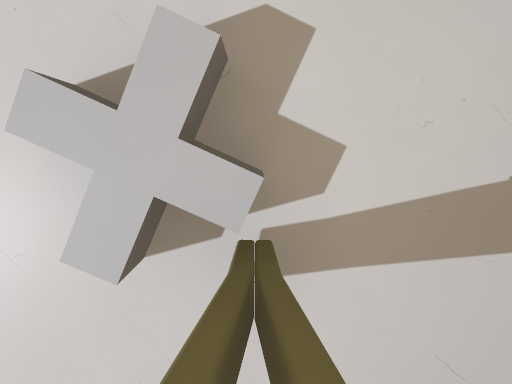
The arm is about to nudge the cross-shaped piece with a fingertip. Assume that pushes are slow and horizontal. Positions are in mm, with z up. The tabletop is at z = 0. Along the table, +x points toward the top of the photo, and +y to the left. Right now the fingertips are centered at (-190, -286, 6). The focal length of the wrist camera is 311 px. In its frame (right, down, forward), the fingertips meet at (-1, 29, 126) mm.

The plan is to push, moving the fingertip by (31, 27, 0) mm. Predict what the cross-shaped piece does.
It slides, and turns counterclockwise by about 15° (seen from above).

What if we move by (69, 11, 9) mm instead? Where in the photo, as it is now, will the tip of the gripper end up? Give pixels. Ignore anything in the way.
(221, 80)
